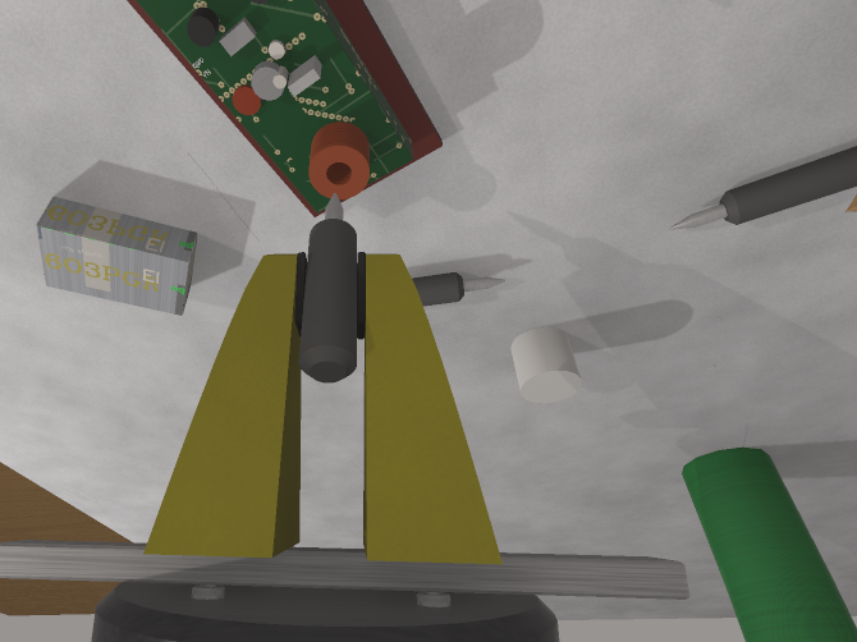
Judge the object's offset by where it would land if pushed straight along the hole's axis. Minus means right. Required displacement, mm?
-1 mm
